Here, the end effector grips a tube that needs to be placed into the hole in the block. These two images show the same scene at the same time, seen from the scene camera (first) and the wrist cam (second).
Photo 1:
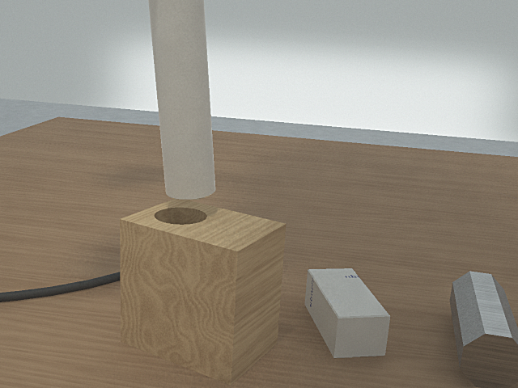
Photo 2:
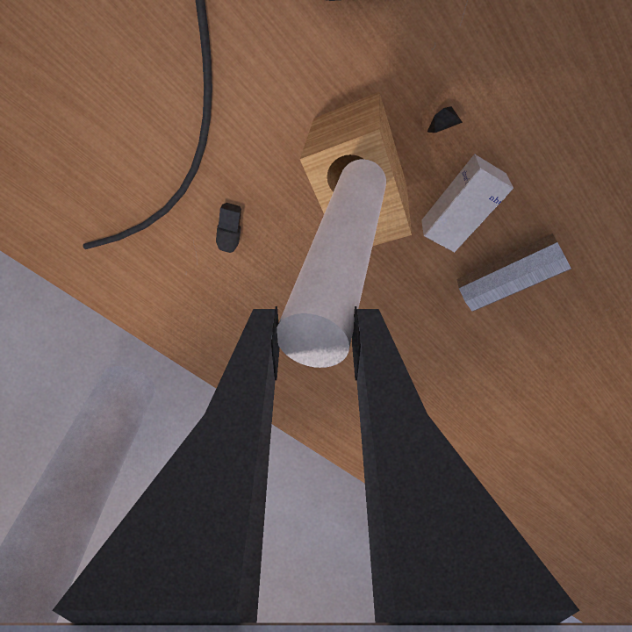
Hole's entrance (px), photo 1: (180,215)
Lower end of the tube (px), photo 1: (190,192)
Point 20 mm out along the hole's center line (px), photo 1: (181,175)
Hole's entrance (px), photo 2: (350,177)
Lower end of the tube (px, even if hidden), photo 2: (363,181)
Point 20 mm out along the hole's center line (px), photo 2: (348,195)
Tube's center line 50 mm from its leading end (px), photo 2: (347,231)
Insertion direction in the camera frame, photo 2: [0.11, -0.68, 0.73]
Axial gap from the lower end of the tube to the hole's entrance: 9.8 mm
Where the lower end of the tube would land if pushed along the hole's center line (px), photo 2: (363,173)
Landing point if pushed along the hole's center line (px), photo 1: (190,211)

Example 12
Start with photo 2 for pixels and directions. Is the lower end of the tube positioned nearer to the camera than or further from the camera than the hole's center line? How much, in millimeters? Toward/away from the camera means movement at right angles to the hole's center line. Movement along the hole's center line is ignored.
Nearer, 3.0 mm

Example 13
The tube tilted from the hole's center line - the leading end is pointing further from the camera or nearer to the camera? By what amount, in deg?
0°

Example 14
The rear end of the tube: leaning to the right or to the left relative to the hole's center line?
Left

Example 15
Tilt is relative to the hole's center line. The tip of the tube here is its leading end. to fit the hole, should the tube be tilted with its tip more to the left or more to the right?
left

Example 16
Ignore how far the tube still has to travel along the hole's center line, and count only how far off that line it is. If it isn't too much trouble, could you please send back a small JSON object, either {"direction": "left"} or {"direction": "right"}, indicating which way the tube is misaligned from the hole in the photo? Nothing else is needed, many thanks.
{"direction": "right"}

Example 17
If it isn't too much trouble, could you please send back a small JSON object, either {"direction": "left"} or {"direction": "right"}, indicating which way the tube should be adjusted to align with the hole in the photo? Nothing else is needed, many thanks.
{"direction": "left"}
